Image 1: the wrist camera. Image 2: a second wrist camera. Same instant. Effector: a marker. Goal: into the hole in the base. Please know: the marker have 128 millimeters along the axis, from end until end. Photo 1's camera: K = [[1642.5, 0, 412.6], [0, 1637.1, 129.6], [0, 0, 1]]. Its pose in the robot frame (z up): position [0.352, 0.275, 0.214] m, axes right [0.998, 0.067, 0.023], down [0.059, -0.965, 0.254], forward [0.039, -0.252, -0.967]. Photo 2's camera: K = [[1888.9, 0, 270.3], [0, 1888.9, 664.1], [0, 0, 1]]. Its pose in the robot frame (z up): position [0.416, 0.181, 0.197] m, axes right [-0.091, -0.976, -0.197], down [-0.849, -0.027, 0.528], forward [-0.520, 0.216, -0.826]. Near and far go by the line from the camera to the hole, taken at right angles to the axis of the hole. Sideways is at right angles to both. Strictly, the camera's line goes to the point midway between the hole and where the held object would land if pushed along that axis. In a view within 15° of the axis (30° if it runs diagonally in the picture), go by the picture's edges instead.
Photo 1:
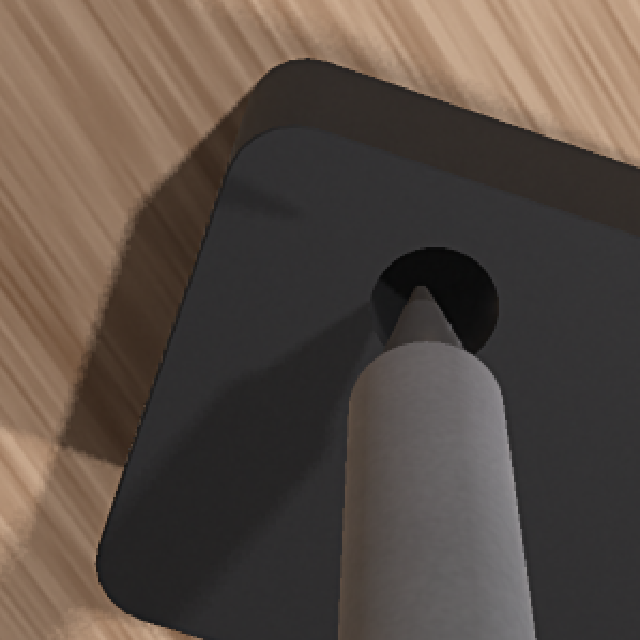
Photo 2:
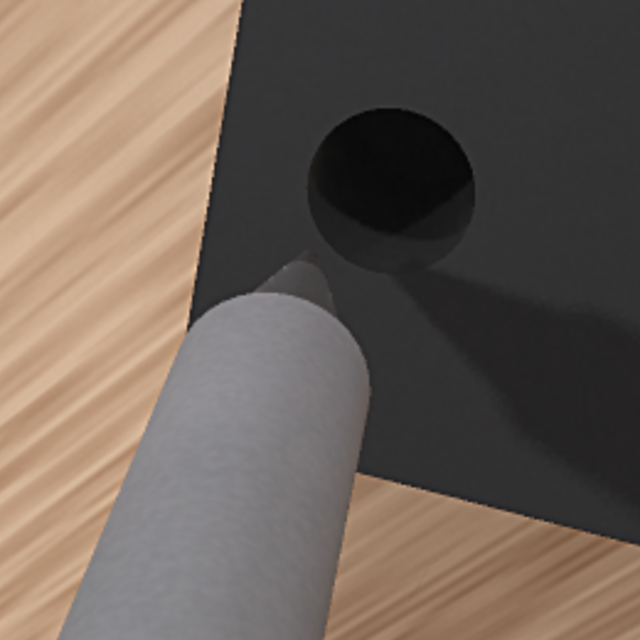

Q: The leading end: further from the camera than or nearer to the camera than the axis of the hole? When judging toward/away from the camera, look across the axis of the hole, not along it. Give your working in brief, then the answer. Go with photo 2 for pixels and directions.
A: Photo 2: leading end at (309, 257), hole at (390, 193)
Photo 1: leading end at (420, 291), hole at (434, 308)
Let g be the gap along the axis, d the offset away from photo 2's camera, and s the offset to the right in photo 2
s ≈ -3.8 mm
In photo 2 it looks 7.7 mm out along the axis: 0.34 g + 0.94 d + 0.03 s = 7.7
In photo 1 it looks -2.0 mm out along the axis: 0.36 g - 0.58 d + 0.73 s = -2.0
Solving: g = 9.8 mm, d = 4.8 mm
Answer: further
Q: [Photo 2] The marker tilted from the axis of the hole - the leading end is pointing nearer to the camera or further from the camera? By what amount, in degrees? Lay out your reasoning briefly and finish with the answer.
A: If it were straight, the marker would be seen about 23° from end-on
It's seen about 21° from end-on
Its rear end leans 23 - 21 = 2° nearer to the camera, so its leading end points further from the camera
Answer: further, 2°
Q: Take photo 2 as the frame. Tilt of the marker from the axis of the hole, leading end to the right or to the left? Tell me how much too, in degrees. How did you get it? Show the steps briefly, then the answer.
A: Leading end at (309, 257)
50 mm back along its center line: (225, 536)
If it were straight, that would be at (167, 535)
The difference has a component of 53.8 px to the right
At about 15.92 px/mm, that's 53.8 / 15.92 = 3.4 mm
Its rear end leans asin(3.4 / 50) = 4° that way, so its leading end points to the left
Answer: left, 4°
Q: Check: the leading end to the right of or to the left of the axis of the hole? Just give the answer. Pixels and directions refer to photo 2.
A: left
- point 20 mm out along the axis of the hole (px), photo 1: (441, 377)
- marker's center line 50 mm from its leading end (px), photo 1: (432, 551)
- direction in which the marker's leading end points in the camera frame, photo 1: [-0.01, -0.33, 0.95]
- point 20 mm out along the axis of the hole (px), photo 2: (354, 274)
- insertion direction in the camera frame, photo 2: [0.20, -0.53, 0.83]
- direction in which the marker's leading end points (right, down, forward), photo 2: [0.12, -0.53, 0.84]
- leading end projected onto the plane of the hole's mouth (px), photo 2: (329, 219)
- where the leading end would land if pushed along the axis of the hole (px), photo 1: (418, 261)
